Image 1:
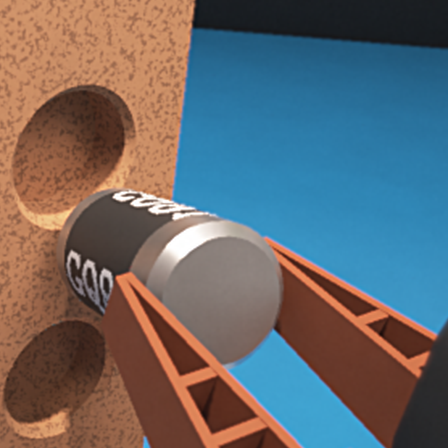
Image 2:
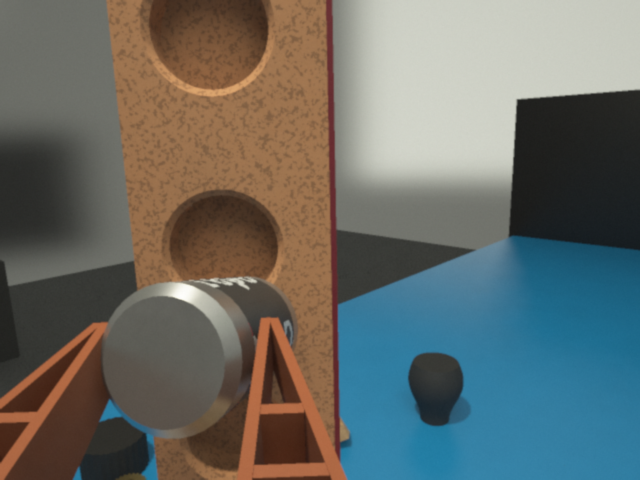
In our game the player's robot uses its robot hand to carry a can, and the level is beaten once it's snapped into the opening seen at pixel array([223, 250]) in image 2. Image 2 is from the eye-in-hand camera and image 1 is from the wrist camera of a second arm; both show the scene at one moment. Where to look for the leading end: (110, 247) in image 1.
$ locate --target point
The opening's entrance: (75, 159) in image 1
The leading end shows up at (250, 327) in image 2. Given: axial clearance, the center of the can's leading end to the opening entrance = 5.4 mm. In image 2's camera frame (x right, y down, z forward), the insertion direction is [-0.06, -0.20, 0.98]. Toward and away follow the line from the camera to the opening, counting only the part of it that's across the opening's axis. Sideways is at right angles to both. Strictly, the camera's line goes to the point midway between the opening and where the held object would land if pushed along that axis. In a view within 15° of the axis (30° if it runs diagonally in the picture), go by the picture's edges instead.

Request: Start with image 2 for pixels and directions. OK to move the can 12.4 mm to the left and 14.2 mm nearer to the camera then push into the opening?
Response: Not yet. Swing the can's back end 18° to the right and 9° further from the camera, pivoting on its leading end. Then make that move, and push it straight in.
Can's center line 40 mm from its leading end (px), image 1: (218, 300)
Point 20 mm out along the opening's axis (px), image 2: (209, 272)
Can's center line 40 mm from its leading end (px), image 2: (165, 361)
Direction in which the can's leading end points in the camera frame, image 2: [0.19, 0.05, 0.98]
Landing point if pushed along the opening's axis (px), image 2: (252, 319)
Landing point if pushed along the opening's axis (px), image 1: (94, 236)
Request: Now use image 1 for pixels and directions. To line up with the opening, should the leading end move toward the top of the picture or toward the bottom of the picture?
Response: Up
